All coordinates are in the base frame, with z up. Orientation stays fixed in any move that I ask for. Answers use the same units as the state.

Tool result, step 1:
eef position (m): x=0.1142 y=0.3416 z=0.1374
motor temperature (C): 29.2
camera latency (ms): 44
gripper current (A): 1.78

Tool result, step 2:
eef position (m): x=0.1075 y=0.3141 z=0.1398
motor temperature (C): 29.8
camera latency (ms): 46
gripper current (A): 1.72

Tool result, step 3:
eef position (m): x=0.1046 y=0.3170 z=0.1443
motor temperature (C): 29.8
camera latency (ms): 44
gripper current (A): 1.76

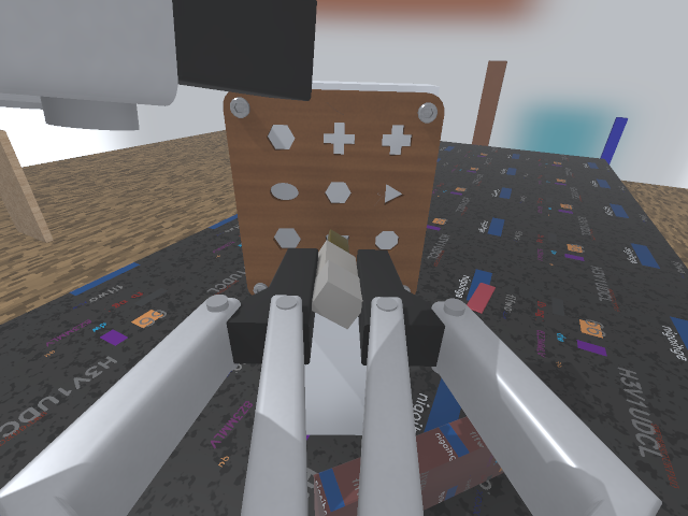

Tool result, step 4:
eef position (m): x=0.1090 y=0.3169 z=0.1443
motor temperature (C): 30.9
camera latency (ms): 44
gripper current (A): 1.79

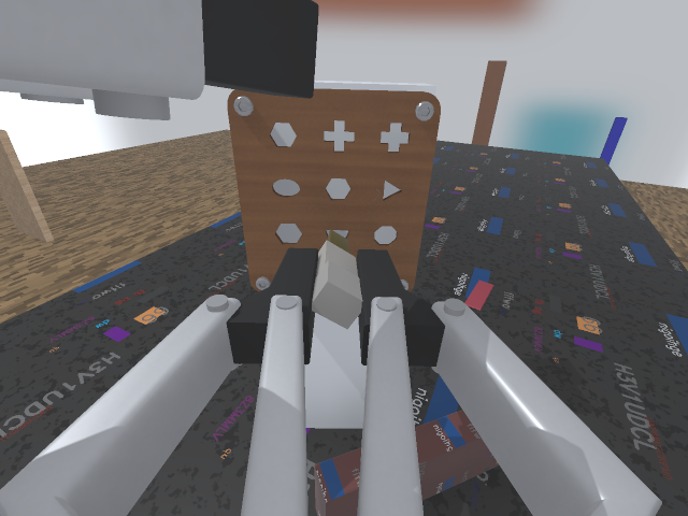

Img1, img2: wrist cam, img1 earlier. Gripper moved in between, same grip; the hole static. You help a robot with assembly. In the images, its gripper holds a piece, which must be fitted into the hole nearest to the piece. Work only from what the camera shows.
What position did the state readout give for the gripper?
x=0.1090 y=0.3169 z=0.1443

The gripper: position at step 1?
x=0.1142 y=0.3416 z=0.1374
